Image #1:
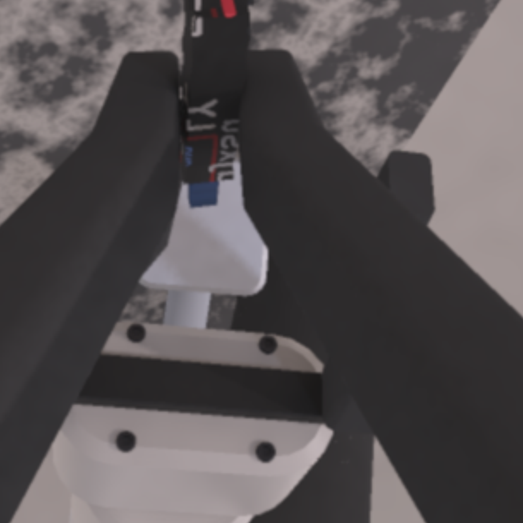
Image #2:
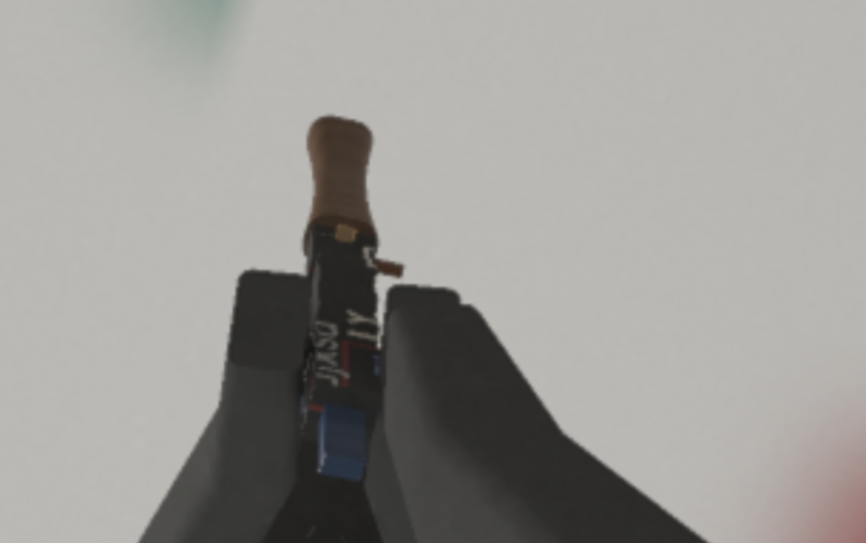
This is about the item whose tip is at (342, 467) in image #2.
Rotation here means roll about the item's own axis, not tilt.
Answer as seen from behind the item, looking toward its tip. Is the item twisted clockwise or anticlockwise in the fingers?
anticlockwise
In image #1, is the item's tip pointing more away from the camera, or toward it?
away
